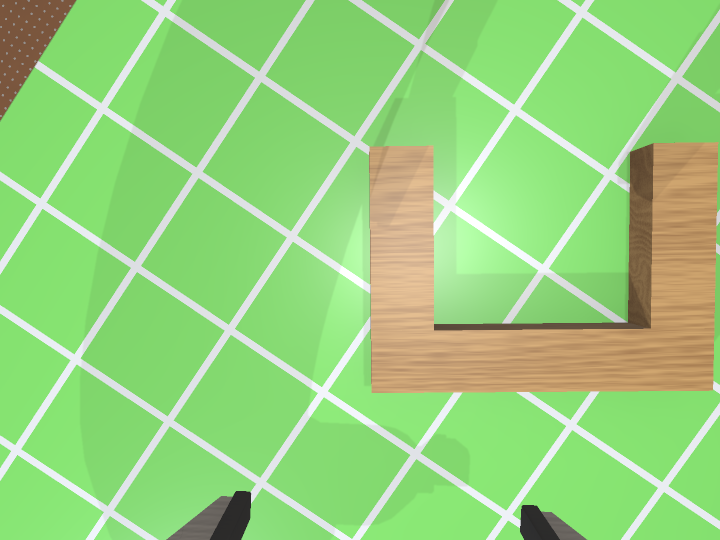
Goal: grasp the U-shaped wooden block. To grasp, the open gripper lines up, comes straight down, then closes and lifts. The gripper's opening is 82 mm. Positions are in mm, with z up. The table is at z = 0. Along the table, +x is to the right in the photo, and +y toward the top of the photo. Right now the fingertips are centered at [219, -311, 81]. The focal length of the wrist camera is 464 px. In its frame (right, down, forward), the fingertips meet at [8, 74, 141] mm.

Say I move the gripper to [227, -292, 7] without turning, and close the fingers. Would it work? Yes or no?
No
